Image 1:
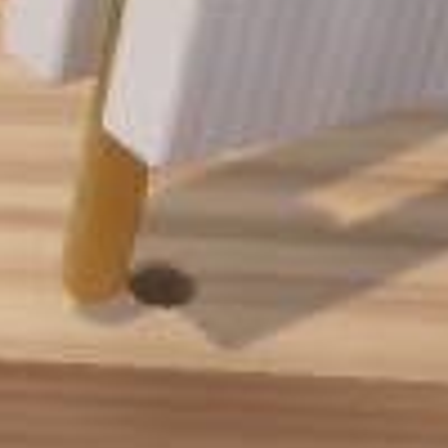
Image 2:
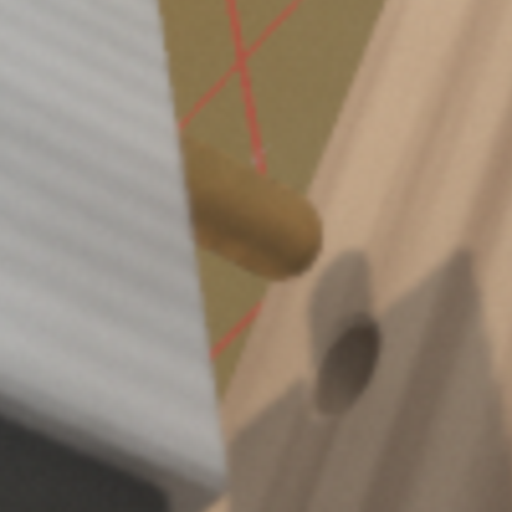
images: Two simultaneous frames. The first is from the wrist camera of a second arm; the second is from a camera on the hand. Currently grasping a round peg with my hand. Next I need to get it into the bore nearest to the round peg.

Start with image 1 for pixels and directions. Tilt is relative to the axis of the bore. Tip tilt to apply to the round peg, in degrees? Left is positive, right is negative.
-7°
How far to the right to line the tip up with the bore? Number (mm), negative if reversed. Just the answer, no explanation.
6.5
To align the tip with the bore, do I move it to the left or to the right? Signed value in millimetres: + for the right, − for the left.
6.5
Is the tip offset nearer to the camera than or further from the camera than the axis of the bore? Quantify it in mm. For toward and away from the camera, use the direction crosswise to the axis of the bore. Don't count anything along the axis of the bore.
5.0 mm nearer
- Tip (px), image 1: (88, 295)
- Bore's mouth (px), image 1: (164, 283)
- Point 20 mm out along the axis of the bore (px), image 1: (181, 90)
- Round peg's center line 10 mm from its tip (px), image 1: (108, 196)
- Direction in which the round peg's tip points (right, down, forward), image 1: [-0.18, 0.79, 0.59]
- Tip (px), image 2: (312, 251)
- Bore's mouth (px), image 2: (340, 366)
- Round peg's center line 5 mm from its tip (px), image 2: (250, 219)
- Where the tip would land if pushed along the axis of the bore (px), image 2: (335, 266)
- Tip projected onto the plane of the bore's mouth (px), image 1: (87, 312)
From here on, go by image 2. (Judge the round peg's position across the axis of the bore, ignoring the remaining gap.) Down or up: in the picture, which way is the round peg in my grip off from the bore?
up
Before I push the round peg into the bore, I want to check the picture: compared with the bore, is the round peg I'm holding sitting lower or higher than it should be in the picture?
higher
